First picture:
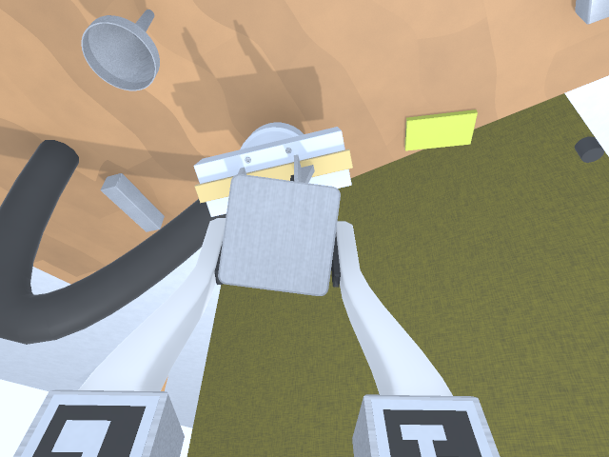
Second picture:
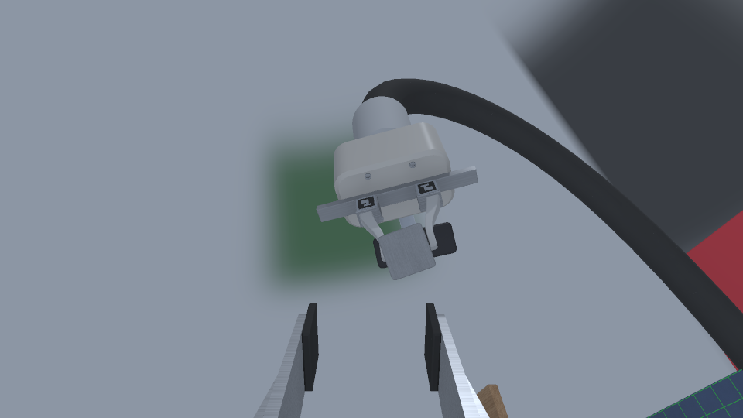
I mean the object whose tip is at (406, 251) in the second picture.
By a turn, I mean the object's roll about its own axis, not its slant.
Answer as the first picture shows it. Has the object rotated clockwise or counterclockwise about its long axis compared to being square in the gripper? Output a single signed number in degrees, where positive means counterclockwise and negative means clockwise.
-6
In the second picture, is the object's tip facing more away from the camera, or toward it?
Toward
